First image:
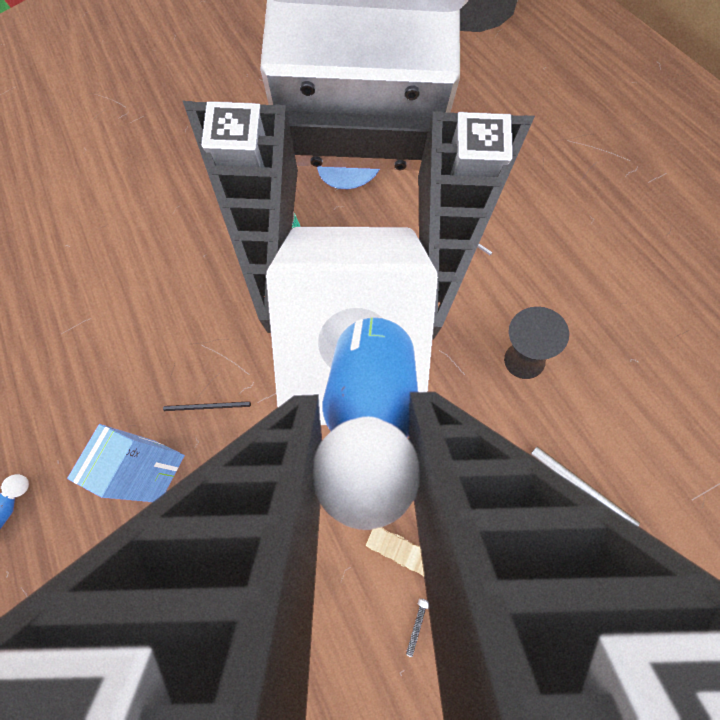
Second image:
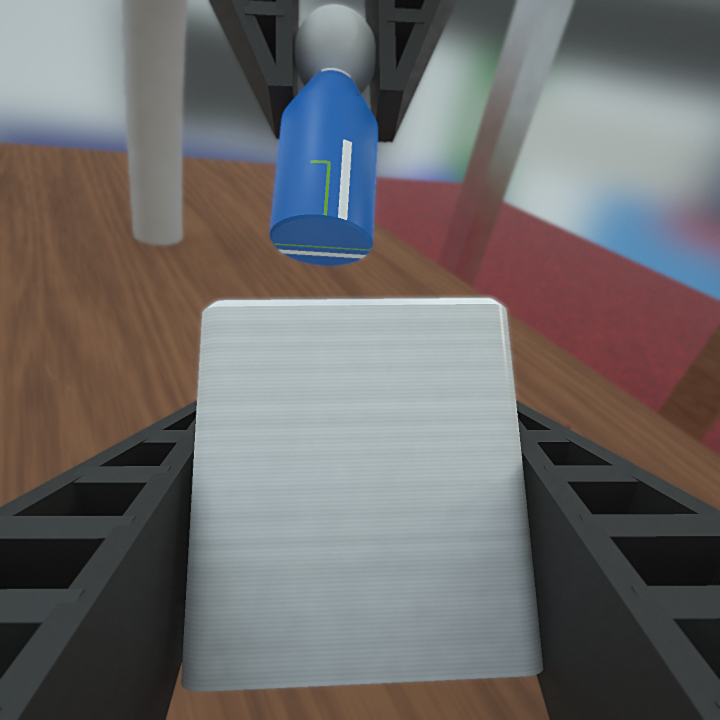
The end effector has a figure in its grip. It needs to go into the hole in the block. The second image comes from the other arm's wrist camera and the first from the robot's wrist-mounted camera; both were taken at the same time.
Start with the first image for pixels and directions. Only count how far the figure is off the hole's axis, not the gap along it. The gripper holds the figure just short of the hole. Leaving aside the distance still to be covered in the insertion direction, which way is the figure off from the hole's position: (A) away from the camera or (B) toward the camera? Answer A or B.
B
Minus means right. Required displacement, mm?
5.0 mm
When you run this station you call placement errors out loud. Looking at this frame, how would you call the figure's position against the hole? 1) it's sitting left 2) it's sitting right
2
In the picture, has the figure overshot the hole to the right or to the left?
It has overshot to the right.
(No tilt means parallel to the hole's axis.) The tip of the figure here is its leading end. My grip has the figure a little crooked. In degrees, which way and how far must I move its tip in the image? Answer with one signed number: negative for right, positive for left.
4°
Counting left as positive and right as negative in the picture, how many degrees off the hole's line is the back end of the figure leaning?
4°
